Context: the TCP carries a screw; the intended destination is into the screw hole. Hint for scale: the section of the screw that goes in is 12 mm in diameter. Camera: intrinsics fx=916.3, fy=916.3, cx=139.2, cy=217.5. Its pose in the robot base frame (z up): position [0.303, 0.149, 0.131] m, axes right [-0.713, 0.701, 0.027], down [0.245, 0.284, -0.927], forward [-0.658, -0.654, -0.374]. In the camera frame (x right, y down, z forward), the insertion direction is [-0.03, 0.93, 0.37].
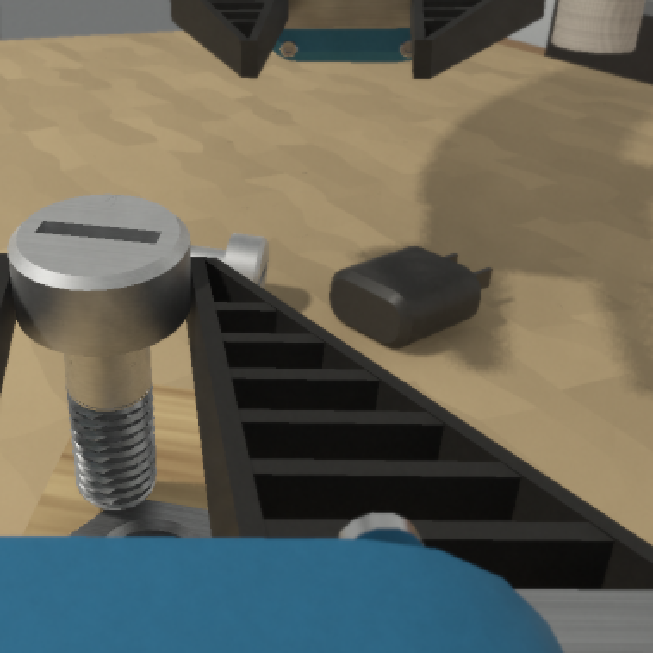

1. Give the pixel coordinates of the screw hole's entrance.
[154, 557]
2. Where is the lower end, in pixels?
[116, 481]
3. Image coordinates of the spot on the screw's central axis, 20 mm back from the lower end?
[108, 373]
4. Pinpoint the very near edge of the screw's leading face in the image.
[115, 511]
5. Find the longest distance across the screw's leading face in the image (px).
78
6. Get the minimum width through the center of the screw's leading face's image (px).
57
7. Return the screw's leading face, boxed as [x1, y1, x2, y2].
[77, 453, 155, 511]
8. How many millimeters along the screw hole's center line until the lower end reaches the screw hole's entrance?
2 mm
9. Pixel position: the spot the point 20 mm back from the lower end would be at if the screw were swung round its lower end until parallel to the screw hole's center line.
[119, 363]
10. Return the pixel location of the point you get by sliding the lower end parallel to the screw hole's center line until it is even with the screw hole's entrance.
[116, 491]
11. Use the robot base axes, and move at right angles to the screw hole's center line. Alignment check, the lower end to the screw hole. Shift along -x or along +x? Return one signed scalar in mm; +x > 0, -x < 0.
+6
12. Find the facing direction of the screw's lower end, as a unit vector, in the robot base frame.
[-0.13, -0.04, -0.99]
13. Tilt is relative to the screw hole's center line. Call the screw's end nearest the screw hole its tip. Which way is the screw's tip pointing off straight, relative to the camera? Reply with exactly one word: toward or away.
away
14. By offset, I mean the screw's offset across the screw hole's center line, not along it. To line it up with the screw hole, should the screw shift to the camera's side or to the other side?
the camera's side
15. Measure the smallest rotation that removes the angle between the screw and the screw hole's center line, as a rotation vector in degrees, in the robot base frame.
[2, -8, 0]
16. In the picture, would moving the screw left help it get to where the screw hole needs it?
No
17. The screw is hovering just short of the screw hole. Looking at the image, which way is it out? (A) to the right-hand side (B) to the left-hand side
B
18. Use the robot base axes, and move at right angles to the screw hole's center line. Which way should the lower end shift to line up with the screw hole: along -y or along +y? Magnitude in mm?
13 mm +y
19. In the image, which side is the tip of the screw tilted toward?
Right
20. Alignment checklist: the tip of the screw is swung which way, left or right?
right
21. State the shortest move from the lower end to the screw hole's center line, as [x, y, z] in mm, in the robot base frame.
[5.6, 13.3, 0.0]
